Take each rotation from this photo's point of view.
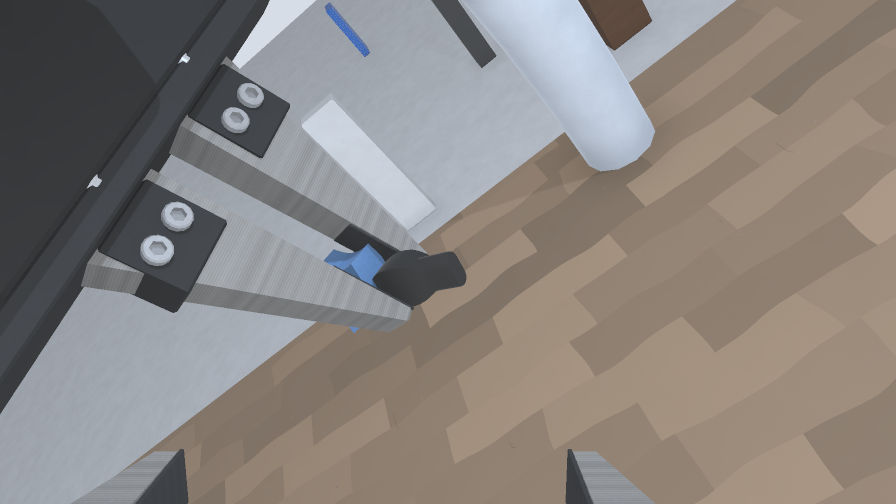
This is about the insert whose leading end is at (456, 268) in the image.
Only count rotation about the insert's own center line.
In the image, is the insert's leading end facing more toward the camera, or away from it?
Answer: toward
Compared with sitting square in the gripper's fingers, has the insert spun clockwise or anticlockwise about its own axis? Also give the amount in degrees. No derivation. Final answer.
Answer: clockwise, 18.2°
